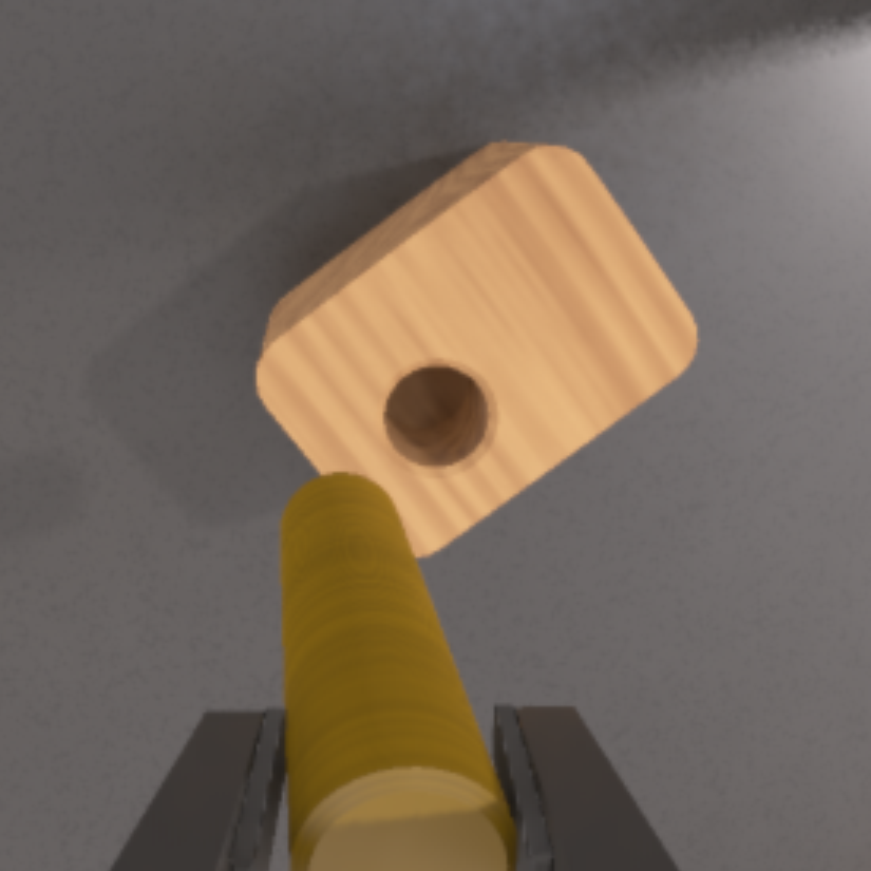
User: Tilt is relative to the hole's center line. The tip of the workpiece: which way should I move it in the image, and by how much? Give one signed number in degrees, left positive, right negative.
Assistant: -3°
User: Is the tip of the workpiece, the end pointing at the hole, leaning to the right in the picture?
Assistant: No
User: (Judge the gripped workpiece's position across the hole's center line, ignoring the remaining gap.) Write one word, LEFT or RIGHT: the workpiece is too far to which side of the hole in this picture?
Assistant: LEFT
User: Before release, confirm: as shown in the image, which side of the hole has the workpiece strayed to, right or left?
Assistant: Left
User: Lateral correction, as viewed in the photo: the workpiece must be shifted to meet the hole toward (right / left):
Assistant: Right
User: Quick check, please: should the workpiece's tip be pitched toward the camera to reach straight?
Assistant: Yes
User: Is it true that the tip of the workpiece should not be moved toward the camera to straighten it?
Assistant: No
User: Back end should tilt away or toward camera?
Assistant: away
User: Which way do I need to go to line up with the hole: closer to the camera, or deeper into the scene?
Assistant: Closer to the camera.
